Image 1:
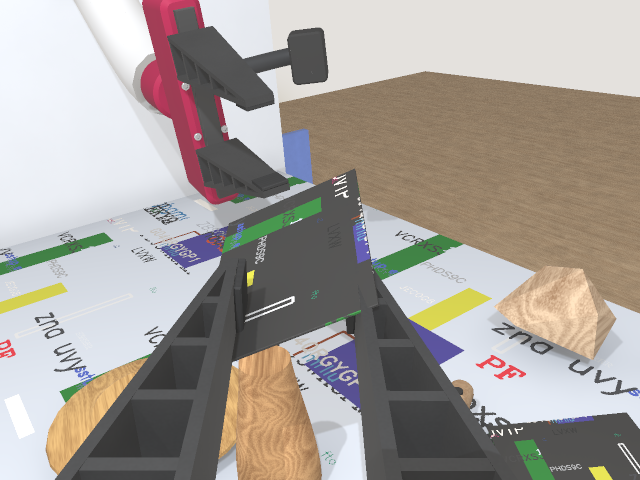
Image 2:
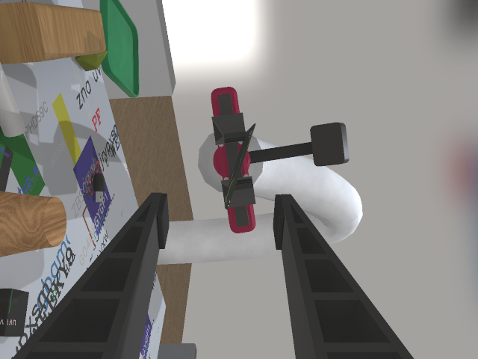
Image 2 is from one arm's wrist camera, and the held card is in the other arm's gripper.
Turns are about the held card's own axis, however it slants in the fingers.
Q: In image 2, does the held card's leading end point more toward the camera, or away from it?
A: toward

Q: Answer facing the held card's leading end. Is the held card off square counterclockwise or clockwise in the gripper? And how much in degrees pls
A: 26 degrees clockwise
